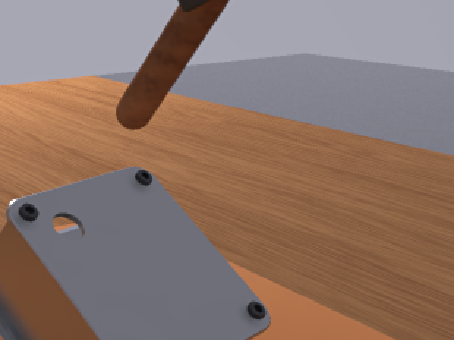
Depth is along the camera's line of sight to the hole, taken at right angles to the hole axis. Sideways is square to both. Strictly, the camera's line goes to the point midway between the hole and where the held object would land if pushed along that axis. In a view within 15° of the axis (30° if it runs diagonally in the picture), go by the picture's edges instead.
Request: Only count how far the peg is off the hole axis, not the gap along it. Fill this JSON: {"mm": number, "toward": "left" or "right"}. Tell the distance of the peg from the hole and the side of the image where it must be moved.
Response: {"mm": 2, "toward": "right"}
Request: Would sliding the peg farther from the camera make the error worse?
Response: Yes
